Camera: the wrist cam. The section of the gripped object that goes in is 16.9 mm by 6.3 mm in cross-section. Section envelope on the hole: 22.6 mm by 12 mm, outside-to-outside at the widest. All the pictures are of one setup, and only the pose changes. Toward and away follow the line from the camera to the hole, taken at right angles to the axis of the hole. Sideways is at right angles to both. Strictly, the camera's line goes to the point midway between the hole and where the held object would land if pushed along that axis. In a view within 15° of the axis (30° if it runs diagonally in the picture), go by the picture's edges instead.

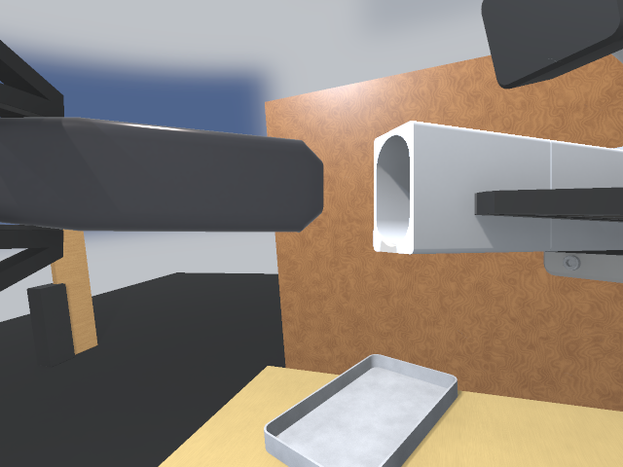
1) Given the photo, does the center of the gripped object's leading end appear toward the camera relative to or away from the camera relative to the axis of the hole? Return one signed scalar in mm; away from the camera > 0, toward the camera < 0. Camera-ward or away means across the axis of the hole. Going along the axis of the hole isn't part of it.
0.0
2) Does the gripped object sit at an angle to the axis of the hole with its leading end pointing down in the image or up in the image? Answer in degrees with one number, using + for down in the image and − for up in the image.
0
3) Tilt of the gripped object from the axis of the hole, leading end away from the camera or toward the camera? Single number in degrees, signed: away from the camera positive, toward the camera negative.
0
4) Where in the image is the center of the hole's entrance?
(391, 191)
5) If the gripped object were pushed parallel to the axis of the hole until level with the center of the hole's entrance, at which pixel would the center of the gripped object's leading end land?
(391, 191)
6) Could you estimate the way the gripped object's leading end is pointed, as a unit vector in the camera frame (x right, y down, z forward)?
[0.94, 0.00, 0.34]

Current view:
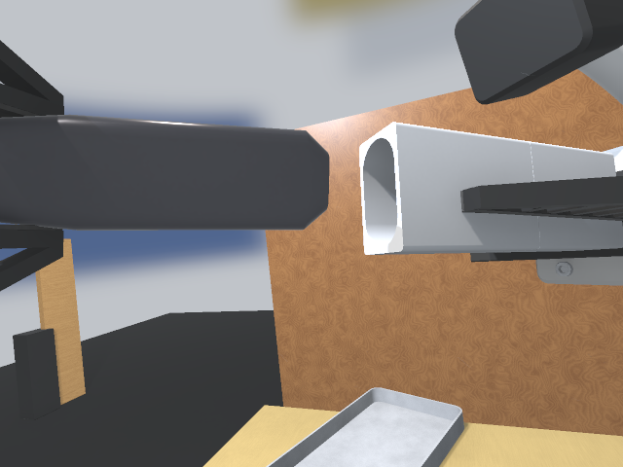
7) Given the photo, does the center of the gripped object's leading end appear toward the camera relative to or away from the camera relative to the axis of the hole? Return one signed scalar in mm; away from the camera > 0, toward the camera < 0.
-5.7
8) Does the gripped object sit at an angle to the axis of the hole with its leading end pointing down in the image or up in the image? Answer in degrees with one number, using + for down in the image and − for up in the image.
-2
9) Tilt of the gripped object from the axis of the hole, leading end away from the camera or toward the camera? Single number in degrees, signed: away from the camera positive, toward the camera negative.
-7
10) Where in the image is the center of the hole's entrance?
(378, 192)
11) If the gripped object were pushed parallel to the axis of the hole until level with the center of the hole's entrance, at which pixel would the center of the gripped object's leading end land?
(395, 186)
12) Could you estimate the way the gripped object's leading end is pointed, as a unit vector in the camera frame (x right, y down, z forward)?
[0.97, -0.01, 0.24]

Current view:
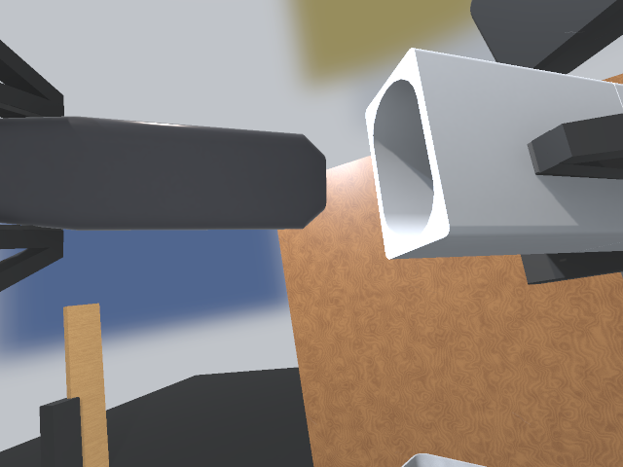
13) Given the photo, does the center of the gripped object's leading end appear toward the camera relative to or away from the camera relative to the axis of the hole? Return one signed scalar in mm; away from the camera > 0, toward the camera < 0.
17.6
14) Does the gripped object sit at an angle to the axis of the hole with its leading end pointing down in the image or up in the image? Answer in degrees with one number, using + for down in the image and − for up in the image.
0
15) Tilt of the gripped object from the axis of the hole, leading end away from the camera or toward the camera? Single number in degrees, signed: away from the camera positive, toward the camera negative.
0
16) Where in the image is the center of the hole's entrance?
(398, 160)
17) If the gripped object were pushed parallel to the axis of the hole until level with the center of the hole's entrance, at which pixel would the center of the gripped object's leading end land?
(346, 183)
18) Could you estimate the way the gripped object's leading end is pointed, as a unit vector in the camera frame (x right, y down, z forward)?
[0.96, -0.01, 0.30]

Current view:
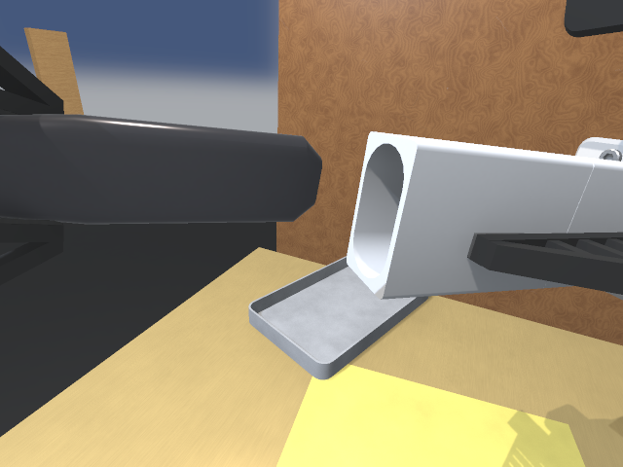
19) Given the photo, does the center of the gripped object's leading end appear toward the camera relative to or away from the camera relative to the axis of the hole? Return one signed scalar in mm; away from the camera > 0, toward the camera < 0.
14.2
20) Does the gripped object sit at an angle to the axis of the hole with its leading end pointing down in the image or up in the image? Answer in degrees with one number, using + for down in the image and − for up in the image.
-1
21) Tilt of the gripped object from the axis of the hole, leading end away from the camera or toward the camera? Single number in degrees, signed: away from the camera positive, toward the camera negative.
4
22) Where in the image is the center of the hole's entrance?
(375, 213)
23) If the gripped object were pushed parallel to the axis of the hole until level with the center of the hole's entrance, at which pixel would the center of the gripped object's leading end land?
(341, 183)
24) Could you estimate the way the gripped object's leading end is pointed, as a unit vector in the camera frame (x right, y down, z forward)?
[0.91, -0.03, 0.41]

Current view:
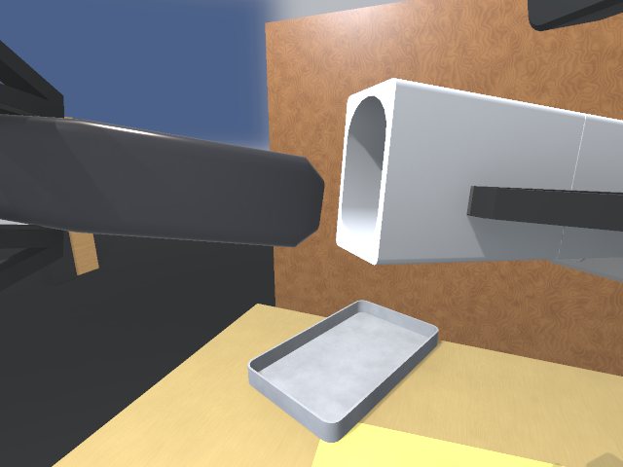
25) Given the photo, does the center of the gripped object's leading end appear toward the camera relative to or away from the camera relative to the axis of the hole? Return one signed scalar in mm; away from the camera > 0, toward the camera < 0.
13.7
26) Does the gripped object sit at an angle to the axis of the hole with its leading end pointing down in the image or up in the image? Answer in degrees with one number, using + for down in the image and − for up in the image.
4
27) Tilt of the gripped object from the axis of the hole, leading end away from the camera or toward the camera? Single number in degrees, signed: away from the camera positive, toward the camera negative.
0
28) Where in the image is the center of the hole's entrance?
(361, 174)
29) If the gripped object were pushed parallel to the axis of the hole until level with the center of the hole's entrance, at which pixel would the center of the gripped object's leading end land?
(325, 205)
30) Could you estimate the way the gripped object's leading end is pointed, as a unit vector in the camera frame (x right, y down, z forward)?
[0.93, 0.08, 0.35]

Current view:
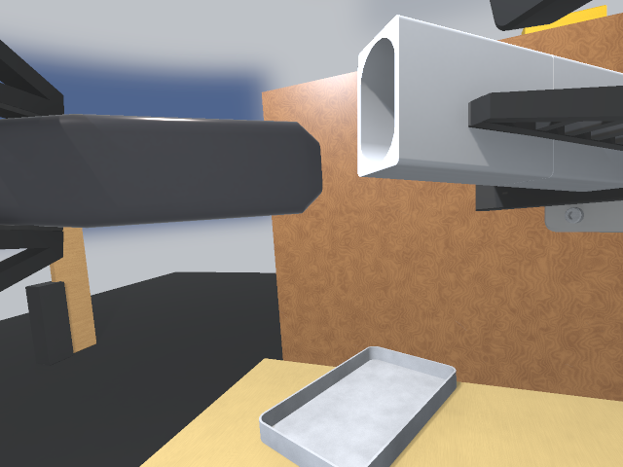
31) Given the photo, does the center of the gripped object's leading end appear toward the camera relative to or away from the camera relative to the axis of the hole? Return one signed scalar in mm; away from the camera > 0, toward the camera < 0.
2.2
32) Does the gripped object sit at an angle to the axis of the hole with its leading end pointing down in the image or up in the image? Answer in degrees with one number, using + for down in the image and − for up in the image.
-4
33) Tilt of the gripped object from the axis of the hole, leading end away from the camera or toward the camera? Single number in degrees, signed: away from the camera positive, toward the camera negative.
3
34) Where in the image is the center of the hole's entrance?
(376, 103)
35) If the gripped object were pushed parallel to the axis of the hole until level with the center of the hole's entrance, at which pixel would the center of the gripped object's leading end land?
(360, 171)
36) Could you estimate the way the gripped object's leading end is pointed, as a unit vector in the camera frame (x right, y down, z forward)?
[0.93, -0.08, 0.36]

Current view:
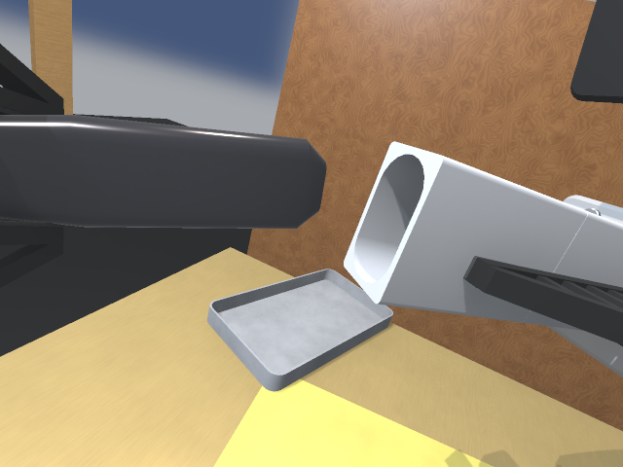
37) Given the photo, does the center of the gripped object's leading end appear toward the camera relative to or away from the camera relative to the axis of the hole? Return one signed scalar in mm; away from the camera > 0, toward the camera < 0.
11.6
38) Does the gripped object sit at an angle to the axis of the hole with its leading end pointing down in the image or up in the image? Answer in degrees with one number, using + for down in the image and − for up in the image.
-11
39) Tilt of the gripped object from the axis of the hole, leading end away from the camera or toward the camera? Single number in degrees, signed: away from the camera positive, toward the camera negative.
-2
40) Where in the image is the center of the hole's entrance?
(385, 219)
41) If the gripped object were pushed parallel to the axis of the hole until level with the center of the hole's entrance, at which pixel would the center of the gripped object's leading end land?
(355, 196)
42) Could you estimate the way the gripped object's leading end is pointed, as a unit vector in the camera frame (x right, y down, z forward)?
[0.94, 0.00, 0.34]

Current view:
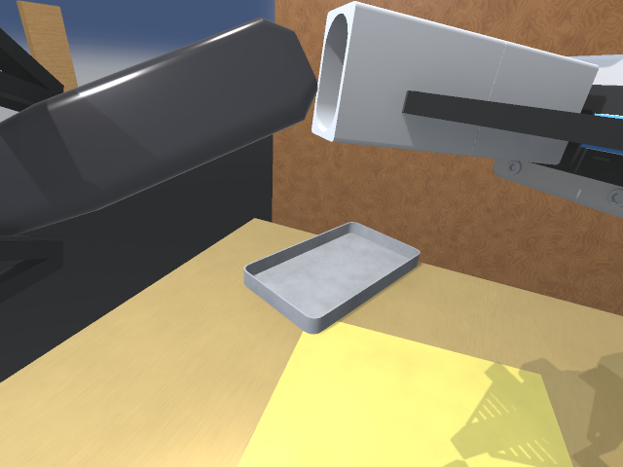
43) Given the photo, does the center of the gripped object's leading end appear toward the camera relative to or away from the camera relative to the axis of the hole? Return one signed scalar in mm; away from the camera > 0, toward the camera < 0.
-14.6
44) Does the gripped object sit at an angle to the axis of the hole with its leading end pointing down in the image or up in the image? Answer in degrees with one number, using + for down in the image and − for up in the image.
-28
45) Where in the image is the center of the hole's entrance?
(330, 76)
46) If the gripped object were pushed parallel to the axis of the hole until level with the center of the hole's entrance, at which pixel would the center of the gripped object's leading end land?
(362, 72)
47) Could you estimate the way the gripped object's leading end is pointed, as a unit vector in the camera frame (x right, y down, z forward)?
[0.89, -0.43, 0.13]
